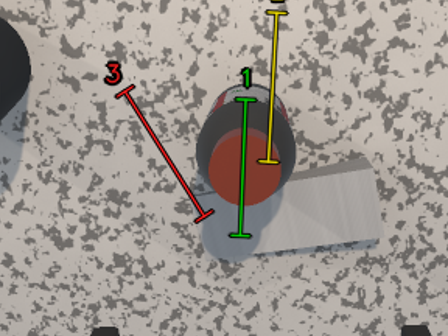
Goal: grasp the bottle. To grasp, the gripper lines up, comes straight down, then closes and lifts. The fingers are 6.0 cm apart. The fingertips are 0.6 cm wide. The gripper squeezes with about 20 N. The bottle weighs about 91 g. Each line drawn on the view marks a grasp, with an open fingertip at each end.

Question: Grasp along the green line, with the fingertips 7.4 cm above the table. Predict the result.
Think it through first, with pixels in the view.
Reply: Open fingertips: (240, 235) and (245, 99)
Way in: clear.
The fingers overlap it by 2.7 cm from their tips.
Width at the pads: 3.9 cm
Once gripped, the pads press on it about 30° from head-on.
Weight: about 91 g
Center of mass: (247, 141), 0.2 cm horizontally from the middle of where it's gripped
The pads can hold that.
Answer: It's held firmly, and lifts cleanly.
